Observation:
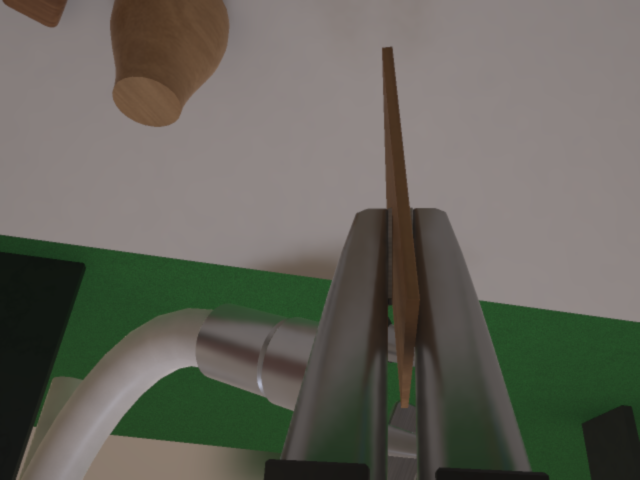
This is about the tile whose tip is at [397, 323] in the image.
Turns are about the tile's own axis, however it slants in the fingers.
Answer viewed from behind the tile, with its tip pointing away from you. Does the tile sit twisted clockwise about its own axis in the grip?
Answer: No

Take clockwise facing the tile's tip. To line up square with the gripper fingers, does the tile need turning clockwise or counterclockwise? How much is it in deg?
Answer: 4.6 degrees counterclockwise
